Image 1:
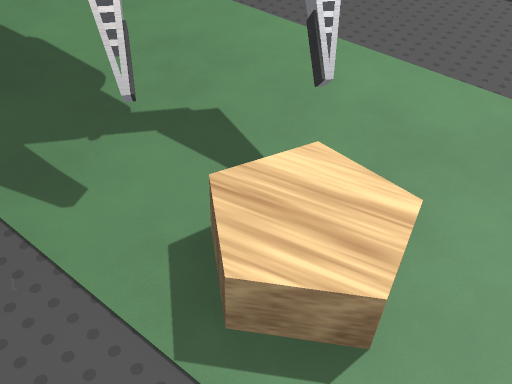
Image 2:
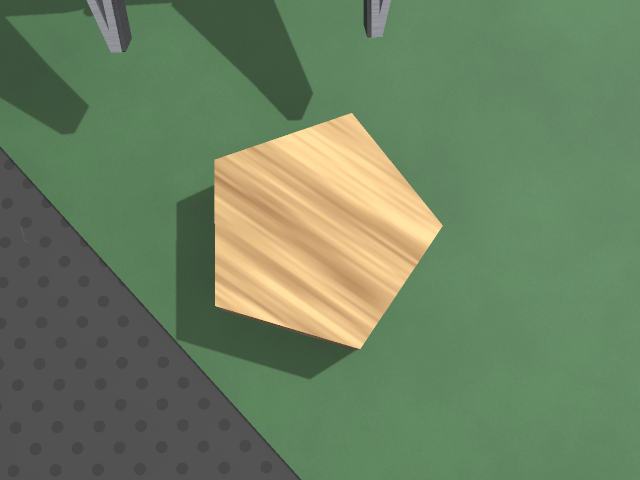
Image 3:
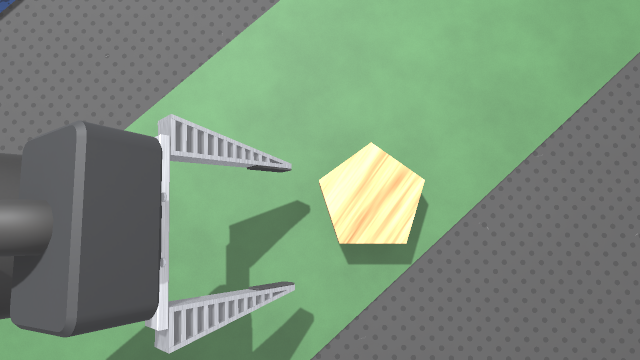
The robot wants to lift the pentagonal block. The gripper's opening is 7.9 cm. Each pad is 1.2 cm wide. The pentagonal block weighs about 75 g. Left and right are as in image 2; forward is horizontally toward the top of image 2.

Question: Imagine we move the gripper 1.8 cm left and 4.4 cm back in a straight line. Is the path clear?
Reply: Yes
